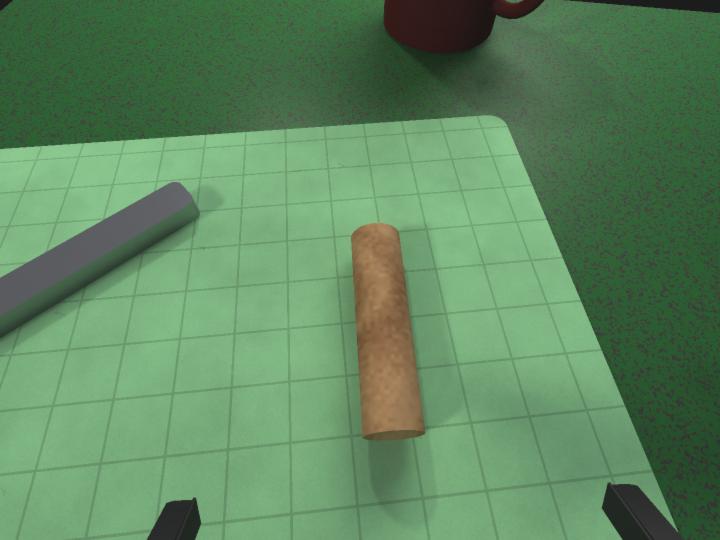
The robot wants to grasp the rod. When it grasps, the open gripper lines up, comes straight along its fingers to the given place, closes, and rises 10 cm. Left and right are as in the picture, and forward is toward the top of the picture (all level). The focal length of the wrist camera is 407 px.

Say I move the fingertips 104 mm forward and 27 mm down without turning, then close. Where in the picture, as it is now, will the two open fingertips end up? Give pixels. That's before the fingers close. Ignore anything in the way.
[273, 215] and [495, 210]

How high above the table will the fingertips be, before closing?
50 mm

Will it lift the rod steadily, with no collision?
No
